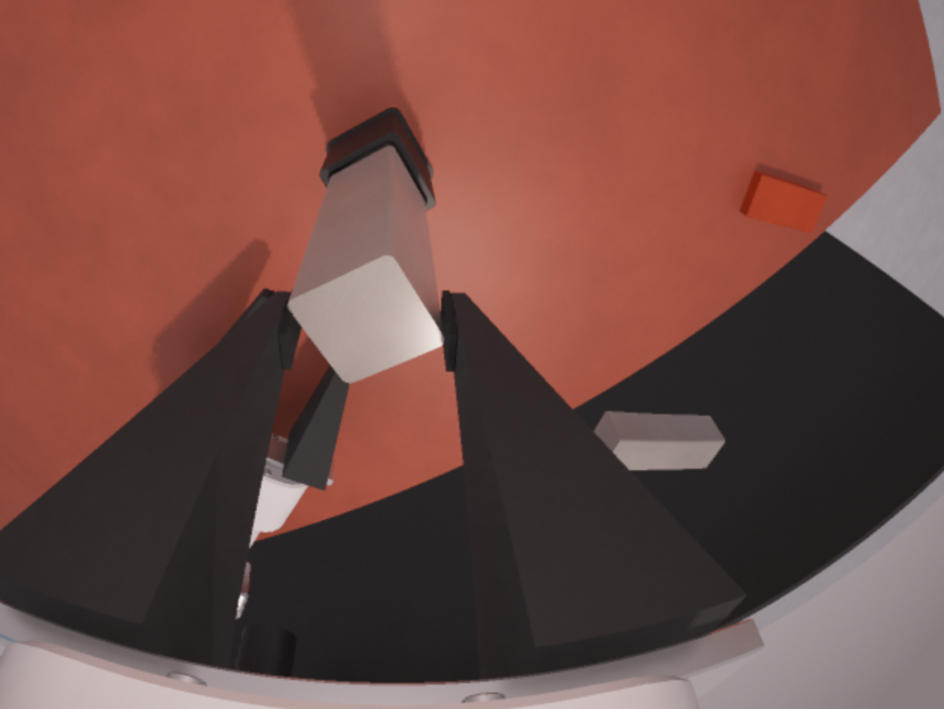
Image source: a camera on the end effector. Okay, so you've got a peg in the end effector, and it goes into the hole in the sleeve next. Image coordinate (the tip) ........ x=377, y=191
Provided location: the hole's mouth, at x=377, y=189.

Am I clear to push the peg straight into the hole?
Yes. It's lined up and straight, so push it straight in.

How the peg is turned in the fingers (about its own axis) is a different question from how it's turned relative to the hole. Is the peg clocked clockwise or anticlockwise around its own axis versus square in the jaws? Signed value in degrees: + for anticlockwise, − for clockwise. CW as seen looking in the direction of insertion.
29
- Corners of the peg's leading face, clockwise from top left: x=327, y=177, x=391, y=143, x=426, y=204, x=364, y=236
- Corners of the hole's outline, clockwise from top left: x=327, y=175, x=392, y=140, x=427, y=202, x=364, y=234
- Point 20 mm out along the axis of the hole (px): x=376, y=206
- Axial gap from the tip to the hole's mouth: 3 mm
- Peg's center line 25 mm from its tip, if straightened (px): x=375, y=213
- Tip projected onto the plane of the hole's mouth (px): x=377, y=189
